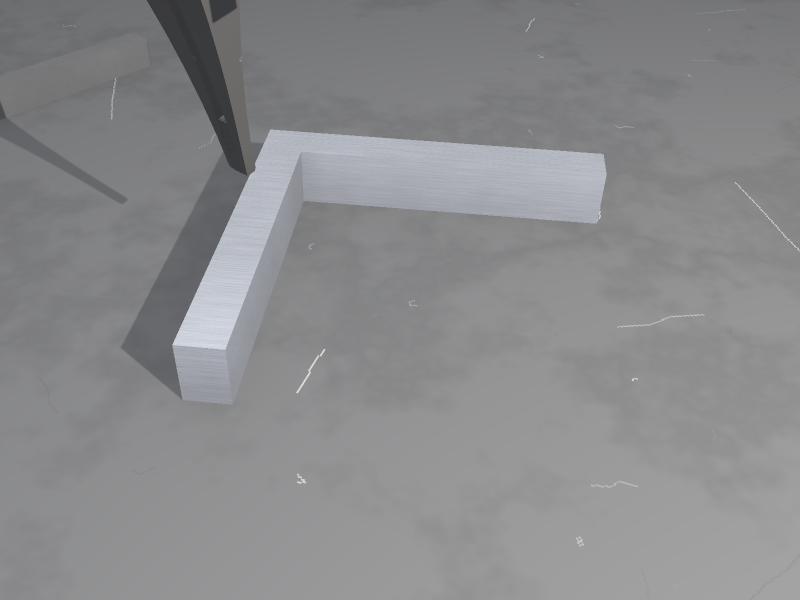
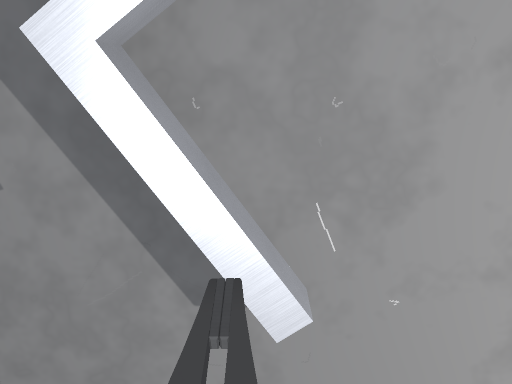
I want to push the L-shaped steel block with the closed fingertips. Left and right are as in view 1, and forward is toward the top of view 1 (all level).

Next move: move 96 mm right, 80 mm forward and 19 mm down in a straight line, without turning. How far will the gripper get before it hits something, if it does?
All the way
